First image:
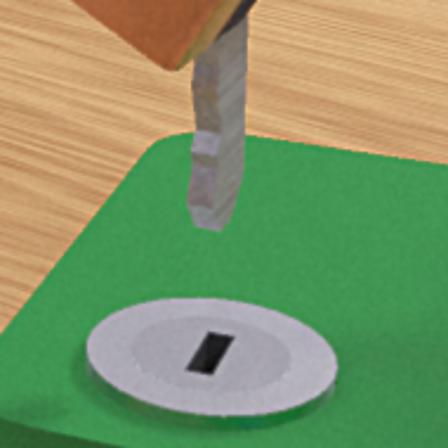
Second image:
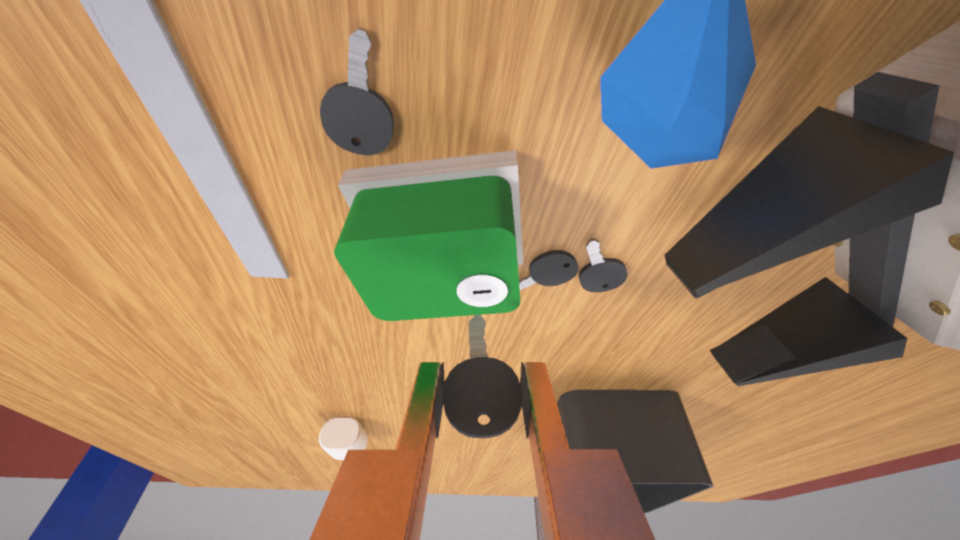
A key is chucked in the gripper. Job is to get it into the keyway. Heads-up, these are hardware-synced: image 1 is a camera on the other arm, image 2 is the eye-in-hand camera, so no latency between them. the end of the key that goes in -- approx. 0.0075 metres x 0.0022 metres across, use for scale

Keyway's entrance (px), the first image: (210, 353)
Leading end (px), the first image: (212, 223)
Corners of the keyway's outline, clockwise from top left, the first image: (208, 331), (235, 336), (212, 376), (183, 371)
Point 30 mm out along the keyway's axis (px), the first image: (239, 21)
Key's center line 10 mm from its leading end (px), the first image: (215, 114)
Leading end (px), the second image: (477, 316)
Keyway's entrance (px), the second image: (482, 291)
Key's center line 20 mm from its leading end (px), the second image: (480, 363)
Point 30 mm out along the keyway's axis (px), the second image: (482, 357)
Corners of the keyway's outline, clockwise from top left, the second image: (472, 290), (491, 289), (491, 292), (473, 294)
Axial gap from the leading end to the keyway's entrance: 11.3 mm
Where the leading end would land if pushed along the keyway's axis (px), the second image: (477, 293)
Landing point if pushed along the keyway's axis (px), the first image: (202, 341)

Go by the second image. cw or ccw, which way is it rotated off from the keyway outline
cw

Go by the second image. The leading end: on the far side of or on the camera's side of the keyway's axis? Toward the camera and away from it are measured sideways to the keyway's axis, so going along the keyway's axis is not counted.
Far side

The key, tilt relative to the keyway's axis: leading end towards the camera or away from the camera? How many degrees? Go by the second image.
2 deg towards

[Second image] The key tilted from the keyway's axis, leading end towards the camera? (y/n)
Yes

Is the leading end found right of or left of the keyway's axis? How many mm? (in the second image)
1.8 mm left

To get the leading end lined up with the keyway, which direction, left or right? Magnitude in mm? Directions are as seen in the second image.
1.8 mm right

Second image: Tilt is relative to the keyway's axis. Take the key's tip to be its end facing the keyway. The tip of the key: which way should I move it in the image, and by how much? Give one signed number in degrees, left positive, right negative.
-3°

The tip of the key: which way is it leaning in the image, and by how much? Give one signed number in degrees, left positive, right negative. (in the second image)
3°

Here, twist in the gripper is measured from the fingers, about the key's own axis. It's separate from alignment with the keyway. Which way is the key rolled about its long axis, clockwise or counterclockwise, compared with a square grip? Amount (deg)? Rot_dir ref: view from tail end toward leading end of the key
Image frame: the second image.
0 deg
